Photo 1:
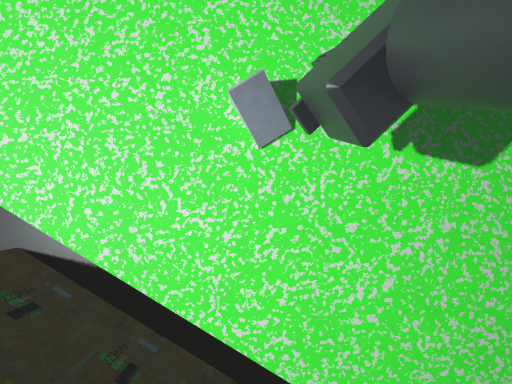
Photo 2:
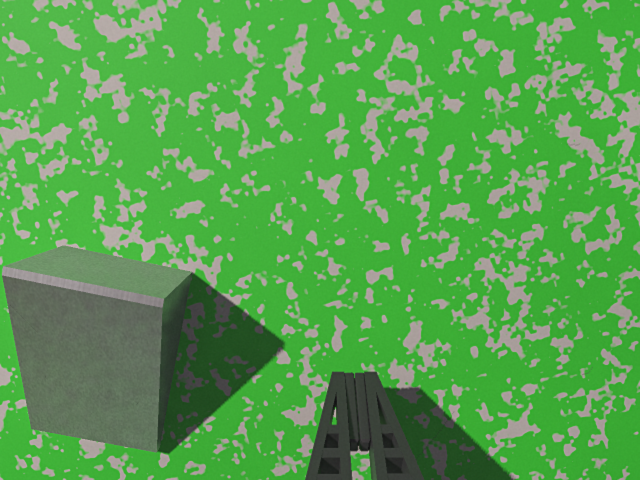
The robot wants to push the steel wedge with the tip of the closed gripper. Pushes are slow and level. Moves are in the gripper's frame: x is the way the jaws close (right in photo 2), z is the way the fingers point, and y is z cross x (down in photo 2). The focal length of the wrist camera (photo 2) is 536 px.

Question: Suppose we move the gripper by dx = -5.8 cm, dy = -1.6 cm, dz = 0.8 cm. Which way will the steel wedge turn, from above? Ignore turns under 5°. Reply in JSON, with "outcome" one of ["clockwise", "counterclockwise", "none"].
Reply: {"outcome": "counterclockwise"}

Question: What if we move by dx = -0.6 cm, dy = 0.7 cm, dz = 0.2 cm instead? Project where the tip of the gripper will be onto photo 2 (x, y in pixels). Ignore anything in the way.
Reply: [329, 388]
